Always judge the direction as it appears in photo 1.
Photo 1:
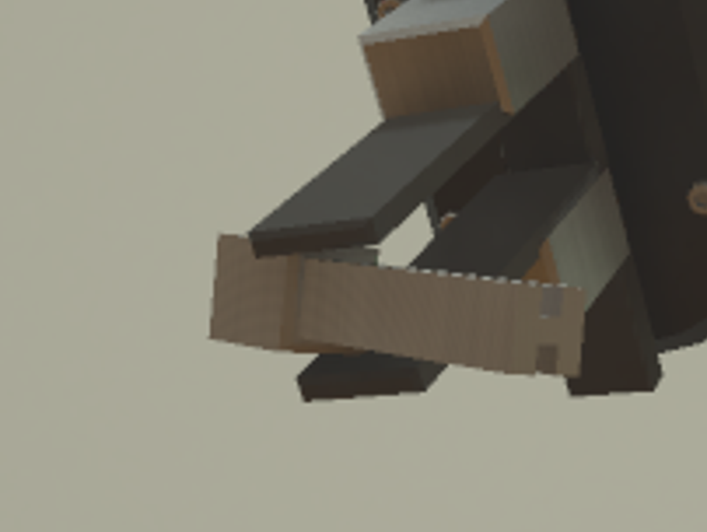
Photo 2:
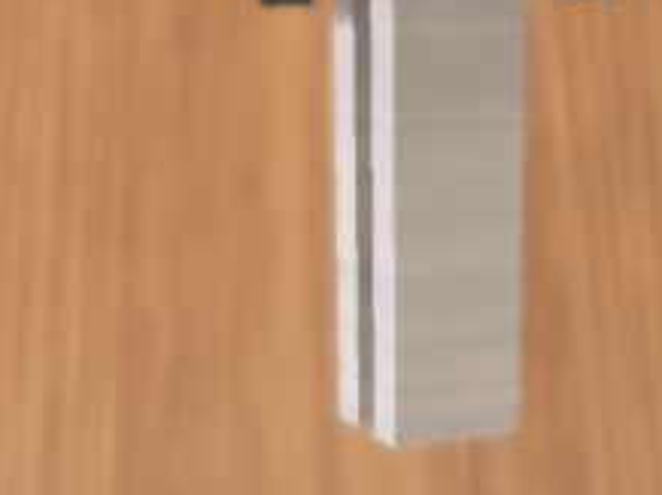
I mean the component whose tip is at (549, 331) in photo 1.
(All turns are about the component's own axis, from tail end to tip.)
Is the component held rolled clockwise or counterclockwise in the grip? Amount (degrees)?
clockwise, 27.6 deg
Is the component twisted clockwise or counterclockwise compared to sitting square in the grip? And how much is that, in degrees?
clockwise, 27.6 deg
